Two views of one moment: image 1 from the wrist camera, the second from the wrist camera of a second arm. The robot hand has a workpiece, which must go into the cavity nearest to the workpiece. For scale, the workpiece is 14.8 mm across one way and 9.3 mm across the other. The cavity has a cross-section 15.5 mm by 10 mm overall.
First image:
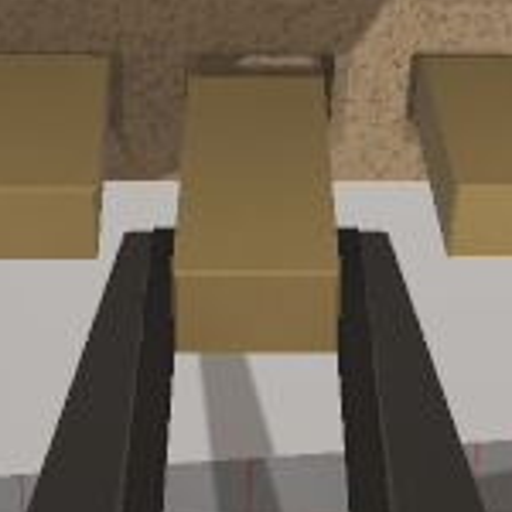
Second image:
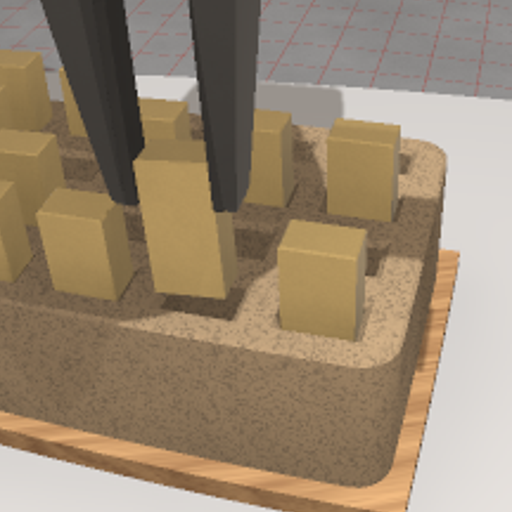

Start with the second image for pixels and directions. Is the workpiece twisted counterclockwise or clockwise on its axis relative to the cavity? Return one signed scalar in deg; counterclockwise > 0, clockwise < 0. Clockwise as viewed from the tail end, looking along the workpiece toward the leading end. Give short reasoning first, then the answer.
Across its leading end, its midline runs from [165, 280] to [230, 286]
Matched to the cavity, that would run from [165, 279] to [229, 287]
So it's rolled about 2° counterclockwise
Answer: 2
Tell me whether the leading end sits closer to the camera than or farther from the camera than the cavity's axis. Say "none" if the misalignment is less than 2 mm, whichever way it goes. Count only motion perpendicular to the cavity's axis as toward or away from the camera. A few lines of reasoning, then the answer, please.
The second image: leading end at [197, 283], cavity at [203, 294]
The first image: leading end at [256, 110], cavity at [265, 100]
Let g be the gap along the axis, d the offset away from the second image's camera, and s the offset to the right in the second image
s ≈ -0.9 mm
In the second image it looks 2.3 mm out along the axis: 0.75 g + 0.66 d = 2.3
In the first image it looks 1.0 mm out along the axis: 0.63 g - 0.74 d - 0.23 s = 1.0
Solving: g = 2.3 mm, d = 0.9 mm
Answer: none
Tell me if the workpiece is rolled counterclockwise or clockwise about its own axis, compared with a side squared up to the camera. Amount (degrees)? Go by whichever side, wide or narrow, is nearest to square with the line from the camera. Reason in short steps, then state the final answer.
Across its leading end, its midline runs from [165, 280] to [230, 286]
Square to the camera, that would run from [163, 288] to [231, 278]
So it's rolled about 23° clockwise
Answer: clockwise, 23°
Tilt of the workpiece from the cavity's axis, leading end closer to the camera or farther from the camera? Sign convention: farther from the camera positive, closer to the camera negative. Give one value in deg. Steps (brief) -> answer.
Leading end at [197, 283]
30 mm back along its center line: [179, 153]
If it were straight, that would be at [182, 160]
The difference has a component of 7.5 px farther from the camera
At about 2.86 px/mm, that's 7.5 / 2.86 = 2.6 mm
Its tail end leans asin(2.6 / 30) = 5° that way, so its leading end points closer to the camera
Answer: -5
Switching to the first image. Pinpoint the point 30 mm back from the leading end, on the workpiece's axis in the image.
[256, 309]
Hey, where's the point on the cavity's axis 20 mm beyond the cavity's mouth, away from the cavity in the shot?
[276, 231]
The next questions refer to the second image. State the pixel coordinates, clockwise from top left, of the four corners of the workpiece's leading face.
[171, 268], [235, 274], [224, 299], [158, 292]
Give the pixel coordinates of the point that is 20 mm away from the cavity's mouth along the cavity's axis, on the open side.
[194, 215]
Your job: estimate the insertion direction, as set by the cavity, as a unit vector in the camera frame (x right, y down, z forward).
[0.03, 0.77, 0.63]
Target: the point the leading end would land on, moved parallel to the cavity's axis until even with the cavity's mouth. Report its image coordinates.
[198, 291]
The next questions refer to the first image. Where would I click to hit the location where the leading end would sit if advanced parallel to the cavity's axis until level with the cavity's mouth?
[255, 97]
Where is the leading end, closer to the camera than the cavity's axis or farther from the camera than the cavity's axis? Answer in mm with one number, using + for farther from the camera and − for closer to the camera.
-0.6
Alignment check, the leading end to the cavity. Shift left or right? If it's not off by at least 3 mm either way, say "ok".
ok
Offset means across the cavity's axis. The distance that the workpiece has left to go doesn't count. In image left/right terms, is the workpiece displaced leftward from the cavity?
Yes
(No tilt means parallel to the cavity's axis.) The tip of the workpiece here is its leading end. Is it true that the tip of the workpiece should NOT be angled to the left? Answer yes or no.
no
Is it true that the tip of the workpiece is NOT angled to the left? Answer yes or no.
yes
